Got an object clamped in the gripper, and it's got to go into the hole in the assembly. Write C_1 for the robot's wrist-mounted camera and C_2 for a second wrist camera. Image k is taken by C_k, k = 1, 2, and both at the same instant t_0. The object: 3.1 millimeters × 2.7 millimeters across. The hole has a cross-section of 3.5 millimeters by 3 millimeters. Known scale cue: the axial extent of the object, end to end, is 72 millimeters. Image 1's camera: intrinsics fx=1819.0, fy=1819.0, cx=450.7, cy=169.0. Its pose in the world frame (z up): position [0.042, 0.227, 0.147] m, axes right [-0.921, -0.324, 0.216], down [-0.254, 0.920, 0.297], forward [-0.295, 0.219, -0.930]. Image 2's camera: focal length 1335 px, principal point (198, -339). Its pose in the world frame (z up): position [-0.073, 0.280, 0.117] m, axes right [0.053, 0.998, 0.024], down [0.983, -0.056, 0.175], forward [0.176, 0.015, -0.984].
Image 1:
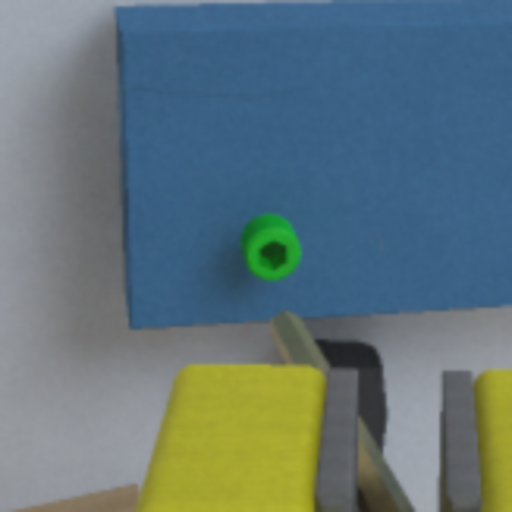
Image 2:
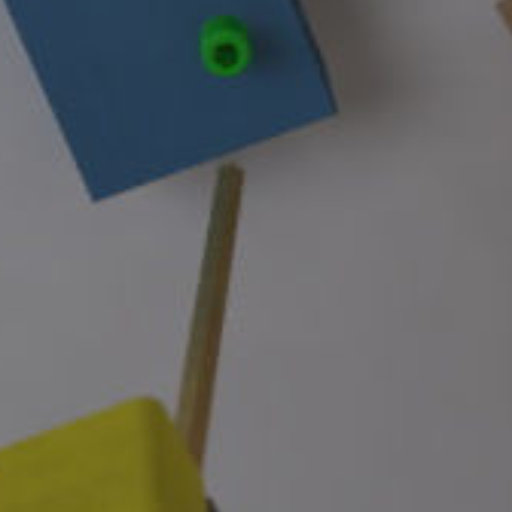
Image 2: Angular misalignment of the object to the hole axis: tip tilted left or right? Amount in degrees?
9° right
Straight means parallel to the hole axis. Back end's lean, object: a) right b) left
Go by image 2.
b
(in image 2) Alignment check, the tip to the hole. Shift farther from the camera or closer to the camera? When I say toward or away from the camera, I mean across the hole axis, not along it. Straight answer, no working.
Closer
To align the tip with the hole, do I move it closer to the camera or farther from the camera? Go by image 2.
Closer
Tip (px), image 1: (285, 325)
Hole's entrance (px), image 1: (273, 255)
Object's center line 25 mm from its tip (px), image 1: (324, 397)
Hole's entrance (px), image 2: (226, 55)
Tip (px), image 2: (230, 174)
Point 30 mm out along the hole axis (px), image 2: (241, 199)
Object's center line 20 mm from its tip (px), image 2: (209, 310)
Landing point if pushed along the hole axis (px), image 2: (221, 71)
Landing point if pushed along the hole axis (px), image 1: (257, 244)
